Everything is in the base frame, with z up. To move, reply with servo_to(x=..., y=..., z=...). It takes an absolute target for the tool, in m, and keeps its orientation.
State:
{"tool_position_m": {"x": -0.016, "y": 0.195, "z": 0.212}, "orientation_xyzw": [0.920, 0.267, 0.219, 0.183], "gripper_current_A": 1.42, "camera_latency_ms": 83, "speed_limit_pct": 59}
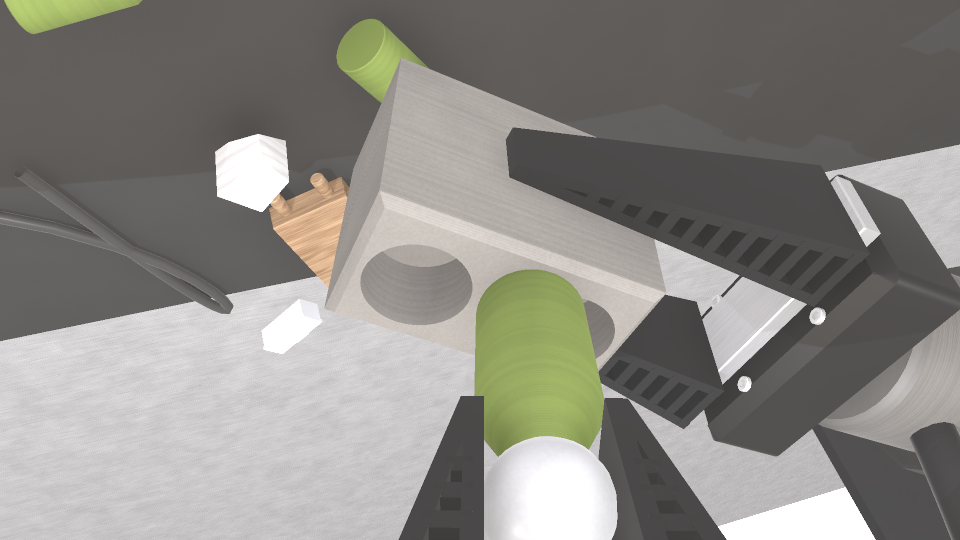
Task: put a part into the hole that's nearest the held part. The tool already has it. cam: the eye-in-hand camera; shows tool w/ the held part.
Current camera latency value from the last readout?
83 ms

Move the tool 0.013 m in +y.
servo_to(x=-0.016, y=0.208, z=0.212)
